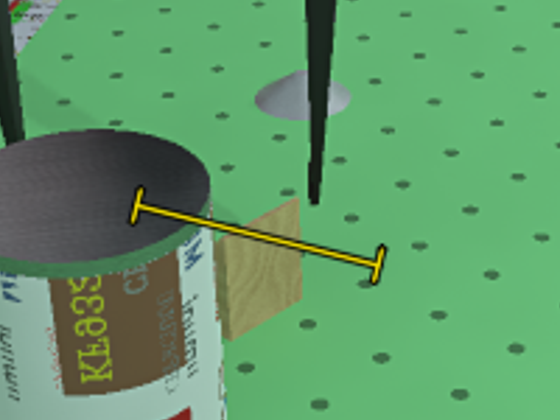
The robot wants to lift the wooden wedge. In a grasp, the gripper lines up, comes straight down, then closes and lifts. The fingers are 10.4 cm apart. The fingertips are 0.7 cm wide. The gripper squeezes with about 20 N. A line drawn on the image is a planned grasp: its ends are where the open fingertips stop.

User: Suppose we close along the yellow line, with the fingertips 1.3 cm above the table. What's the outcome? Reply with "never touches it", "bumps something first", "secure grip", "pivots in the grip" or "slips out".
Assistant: never touches it
